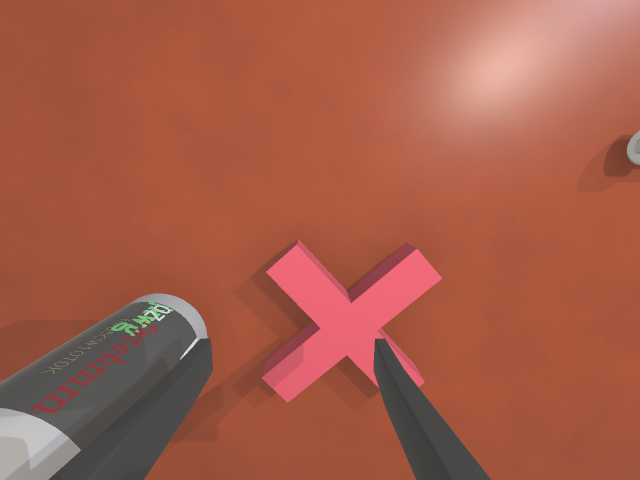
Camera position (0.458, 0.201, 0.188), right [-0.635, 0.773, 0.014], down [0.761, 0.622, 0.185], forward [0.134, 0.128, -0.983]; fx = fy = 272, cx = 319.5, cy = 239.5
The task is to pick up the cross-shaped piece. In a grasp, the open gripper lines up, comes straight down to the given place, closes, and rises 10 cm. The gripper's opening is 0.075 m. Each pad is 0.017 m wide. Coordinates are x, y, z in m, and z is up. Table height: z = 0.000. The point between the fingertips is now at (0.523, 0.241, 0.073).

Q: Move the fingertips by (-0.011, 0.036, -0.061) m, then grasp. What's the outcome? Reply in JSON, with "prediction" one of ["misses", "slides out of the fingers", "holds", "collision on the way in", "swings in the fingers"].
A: {"prediction": "holds"}
